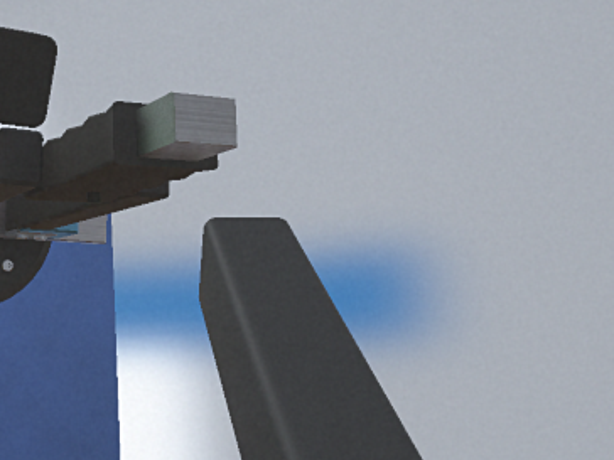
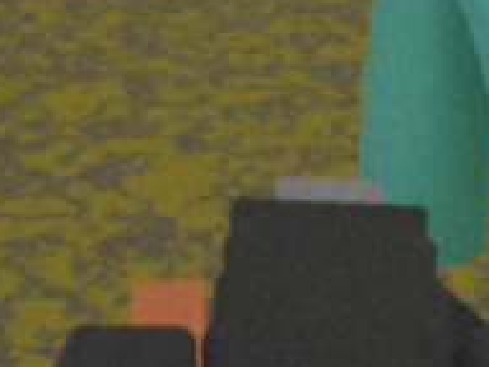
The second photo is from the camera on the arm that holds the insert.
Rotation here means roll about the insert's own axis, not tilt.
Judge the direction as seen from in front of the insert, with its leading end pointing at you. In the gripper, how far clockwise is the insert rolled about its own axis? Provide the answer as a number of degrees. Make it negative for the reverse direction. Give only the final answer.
-2.4

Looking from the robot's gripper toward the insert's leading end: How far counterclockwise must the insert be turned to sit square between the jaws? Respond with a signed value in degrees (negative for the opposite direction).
+2.4

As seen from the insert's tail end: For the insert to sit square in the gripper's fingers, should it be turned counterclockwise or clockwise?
Counterclockwise

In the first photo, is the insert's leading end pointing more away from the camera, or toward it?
Toward
